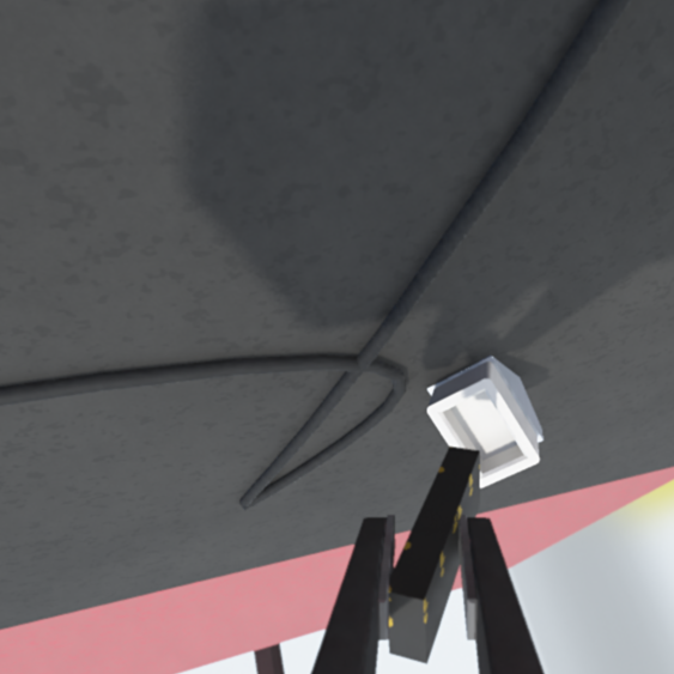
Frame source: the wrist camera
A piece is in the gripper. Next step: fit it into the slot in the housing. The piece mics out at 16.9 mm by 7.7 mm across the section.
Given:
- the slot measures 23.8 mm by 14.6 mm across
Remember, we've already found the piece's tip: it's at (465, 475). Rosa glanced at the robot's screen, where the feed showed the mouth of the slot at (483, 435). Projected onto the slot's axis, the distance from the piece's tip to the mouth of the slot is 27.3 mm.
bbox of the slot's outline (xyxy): [441, 392, 524, 475]
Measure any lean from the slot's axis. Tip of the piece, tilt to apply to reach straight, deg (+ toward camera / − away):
-7°
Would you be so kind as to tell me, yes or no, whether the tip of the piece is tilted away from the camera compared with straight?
No
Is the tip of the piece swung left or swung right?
It's swung right.
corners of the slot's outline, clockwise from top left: (441, 413), (484, 392), (524, 456), (482, 475)
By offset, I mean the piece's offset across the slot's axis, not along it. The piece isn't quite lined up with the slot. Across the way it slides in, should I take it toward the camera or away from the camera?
away
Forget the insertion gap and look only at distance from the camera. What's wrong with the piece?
Too close to the camera.
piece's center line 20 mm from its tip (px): (443, 532)
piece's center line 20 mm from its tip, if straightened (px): (458, 526)
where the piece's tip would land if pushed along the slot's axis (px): (471, 424)
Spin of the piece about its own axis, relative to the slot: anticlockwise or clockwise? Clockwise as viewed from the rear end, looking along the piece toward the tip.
clockwise
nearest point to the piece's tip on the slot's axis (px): (478, 487)
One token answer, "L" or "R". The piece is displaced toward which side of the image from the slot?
L
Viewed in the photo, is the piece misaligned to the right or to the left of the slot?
Left
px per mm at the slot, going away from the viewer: 3.0
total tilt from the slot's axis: 12°
